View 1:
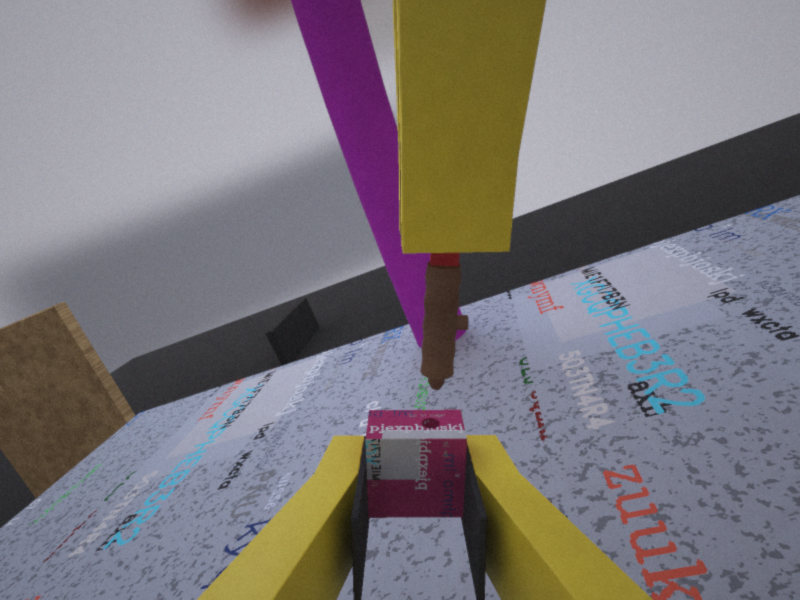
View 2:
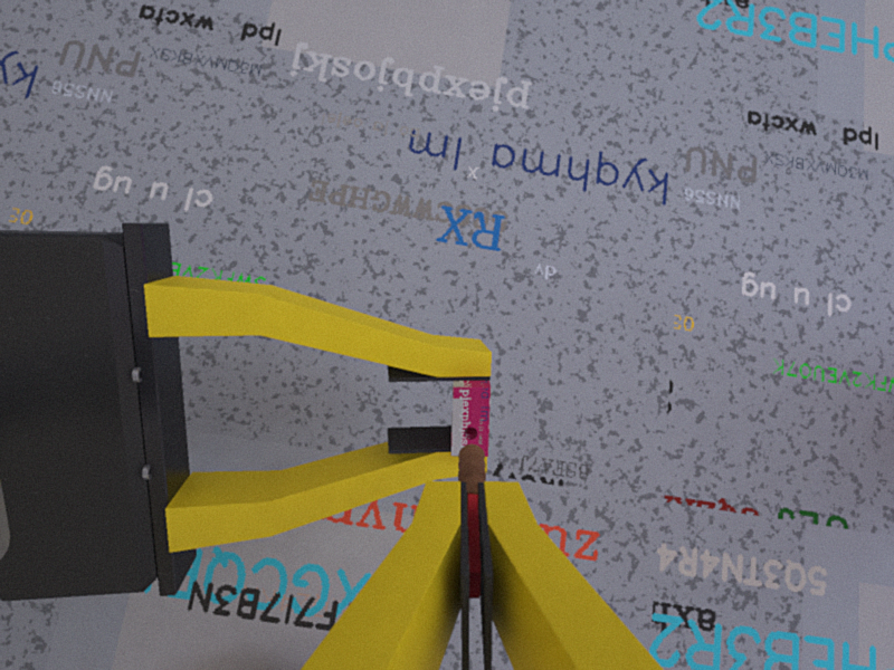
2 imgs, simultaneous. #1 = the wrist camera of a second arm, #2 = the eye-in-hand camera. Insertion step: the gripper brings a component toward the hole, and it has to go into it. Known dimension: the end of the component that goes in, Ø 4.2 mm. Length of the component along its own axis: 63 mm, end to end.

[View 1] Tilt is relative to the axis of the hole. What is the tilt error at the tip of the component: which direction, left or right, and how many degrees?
Left, 2.2°
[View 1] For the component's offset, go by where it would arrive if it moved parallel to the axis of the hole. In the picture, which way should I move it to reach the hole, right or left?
left
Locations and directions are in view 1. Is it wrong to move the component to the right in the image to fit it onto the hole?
Yes
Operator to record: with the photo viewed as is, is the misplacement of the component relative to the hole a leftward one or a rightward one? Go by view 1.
Rightward
